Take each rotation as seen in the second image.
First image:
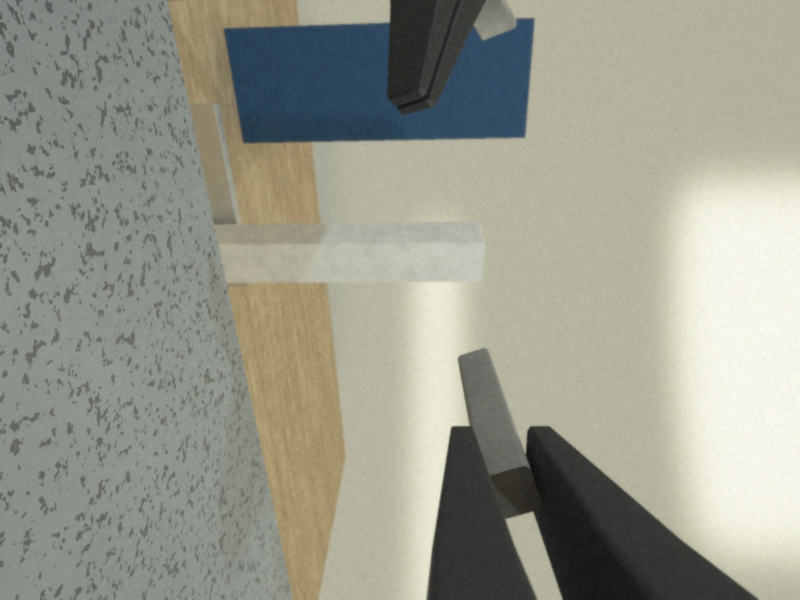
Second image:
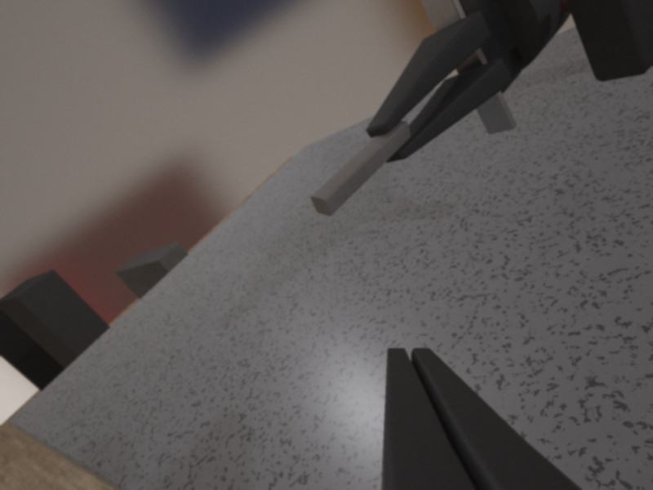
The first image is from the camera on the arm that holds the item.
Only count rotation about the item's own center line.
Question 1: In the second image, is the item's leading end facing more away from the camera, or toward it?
toward
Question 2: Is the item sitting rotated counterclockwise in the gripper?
no
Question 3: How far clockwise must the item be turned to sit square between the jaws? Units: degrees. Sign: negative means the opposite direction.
-20
